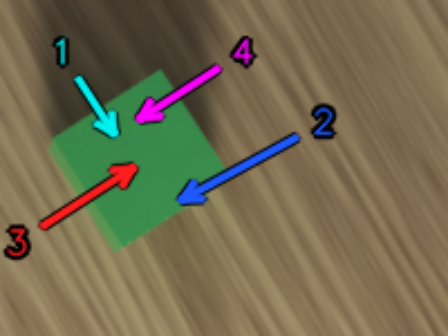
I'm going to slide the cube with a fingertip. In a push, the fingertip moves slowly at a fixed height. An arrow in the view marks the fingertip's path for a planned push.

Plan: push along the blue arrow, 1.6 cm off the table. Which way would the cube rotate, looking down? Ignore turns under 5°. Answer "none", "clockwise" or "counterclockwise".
clockwise
